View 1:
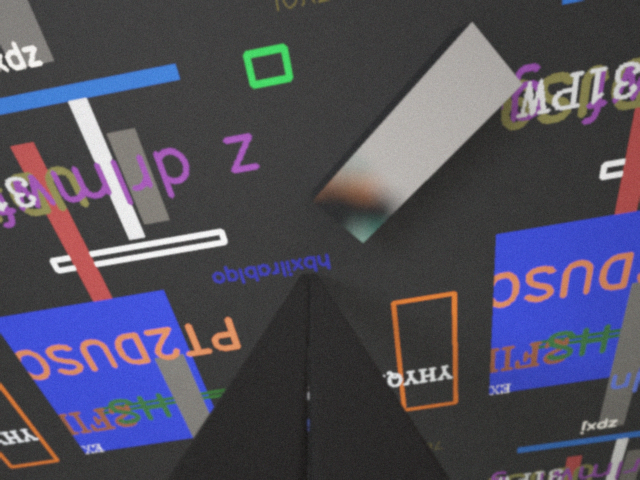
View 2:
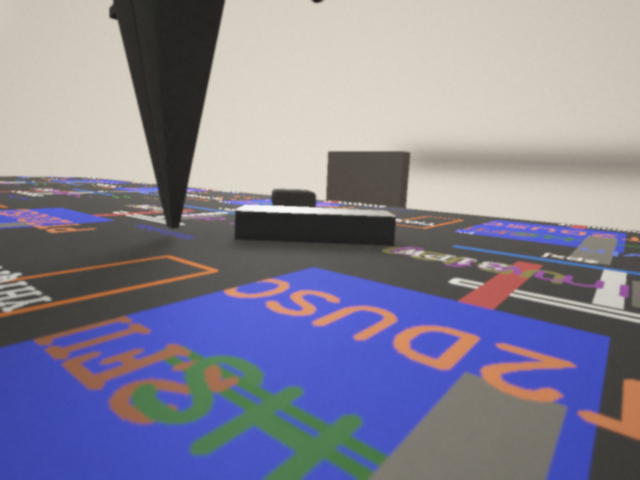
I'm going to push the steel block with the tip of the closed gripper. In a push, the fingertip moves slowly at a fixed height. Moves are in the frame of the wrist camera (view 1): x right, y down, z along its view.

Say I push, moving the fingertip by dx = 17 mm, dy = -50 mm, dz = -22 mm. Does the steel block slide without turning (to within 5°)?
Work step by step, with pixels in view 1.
The push goes from [309, 276] to [347, 164].
In view 1, it goes mostly up.
The center of mass is at [405, 143].
The push's line passes left of the center of mass.
Pushing up, left of the center of mass, turns it clockwise.
Answer: No.
